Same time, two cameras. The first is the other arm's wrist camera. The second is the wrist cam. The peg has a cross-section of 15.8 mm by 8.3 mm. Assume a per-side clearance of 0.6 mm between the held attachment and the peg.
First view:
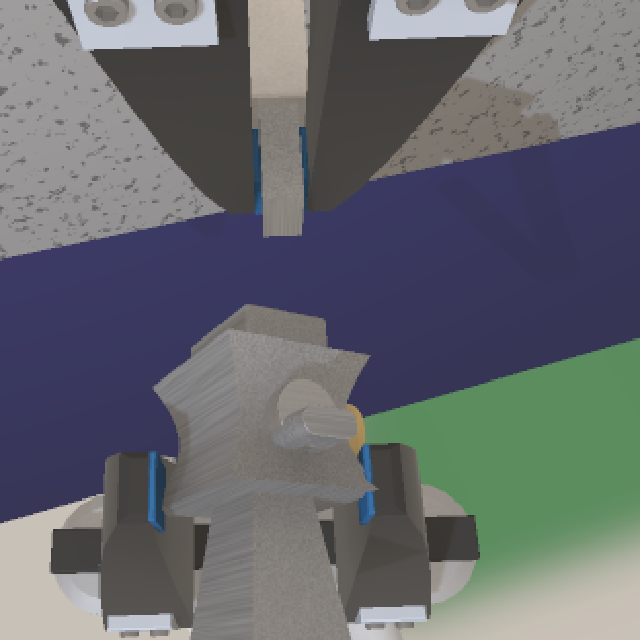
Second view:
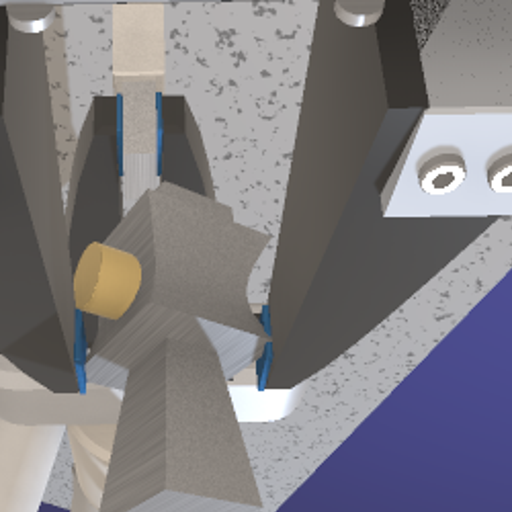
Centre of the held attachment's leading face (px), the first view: (255, 334)
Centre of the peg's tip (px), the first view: (282, 217)
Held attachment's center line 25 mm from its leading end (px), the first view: (259, 453)
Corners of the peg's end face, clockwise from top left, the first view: (262, 198), (303, 197), (301, 235), (262, 236)
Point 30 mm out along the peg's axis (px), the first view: (289, 352)
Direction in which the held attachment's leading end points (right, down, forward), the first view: [-0.03, -0.91, 0.42]
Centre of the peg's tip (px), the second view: (140, 177)
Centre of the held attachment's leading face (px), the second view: (168, 227)
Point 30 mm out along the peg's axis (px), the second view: (141, 278)
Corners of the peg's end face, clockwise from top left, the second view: (122, 154), (157, 153), (156, 199), (124, 199)
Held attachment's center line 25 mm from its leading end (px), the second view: (171, 322)
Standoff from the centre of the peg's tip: 22.5 mm
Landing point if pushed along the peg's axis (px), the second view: (166, 150)
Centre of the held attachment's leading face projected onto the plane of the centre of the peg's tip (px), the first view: (252, 238)
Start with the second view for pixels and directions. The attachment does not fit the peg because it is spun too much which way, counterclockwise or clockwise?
clockwise
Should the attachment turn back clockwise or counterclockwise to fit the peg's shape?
counterclockwise
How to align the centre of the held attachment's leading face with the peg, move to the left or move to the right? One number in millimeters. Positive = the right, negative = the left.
-6.6
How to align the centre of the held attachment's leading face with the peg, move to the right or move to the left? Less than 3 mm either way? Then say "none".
Left
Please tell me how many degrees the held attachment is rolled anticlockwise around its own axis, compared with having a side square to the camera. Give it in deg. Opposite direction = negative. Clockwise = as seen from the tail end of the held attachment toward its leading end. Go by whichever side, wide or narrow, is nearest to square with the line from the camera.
-32
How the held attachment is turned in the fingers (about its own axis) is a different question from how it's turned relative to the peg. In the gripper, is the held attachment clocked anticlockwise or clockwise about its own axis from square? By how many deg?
30 degrees clockwise
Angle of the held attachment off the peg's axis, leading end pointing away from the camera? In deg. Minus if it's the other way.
-1
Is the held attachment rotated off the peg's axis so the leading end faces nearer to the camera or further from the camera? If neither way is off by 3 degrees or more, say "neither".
neither
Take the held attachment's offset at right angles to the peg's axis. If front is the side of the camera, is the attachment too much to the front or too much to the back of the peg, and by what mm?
Too much to the front, 8.6 mm.
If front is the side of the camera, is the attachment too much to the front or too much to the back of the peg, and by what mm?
Too much to the front, 8.6 mm.
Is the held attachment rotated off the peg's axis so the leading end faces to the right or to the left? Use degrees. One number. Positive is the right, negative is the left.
0
